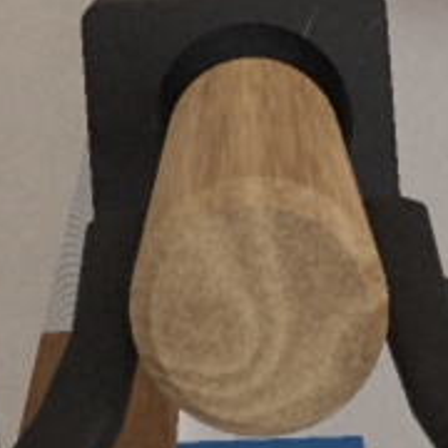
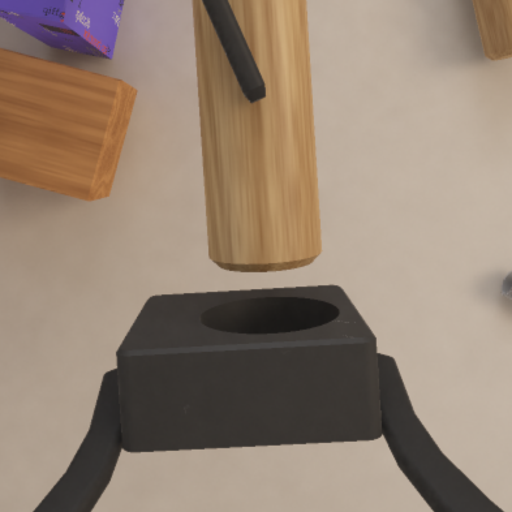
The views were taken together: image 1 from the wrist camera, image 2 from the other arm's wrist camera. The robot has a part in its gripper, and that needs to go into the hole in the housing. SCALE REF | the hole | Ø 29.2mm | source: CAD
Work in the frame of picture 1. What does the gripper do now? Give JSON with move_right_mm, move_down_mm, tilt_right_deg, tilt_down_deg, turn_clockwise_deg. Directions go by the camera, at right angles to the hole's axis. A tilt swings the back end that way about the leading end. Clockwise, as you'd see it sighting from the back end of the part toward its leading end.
{"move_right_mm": 0.0, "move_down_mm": 0.0, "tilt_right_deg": 0, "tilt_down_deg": 0, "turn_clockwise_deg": 0}
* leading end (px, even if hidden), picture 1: (253, 141)
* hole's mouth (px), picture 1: (252, 122)
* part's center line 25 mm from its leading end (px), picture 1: (255, 194)
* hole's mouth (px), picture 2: (269, 313)
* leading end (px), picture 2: (265, 262)
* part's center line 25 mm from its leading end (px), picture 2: (258, 143)
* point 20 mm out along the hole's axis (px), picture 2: (262, 218)
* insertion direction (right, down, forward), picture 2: [0.06, 1.00, 0.02]
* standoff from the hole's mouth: 10.7 mm
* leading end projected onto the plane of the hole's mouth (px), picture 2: (269, 313)
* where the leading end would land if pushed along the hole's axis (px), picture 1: (252, 122)
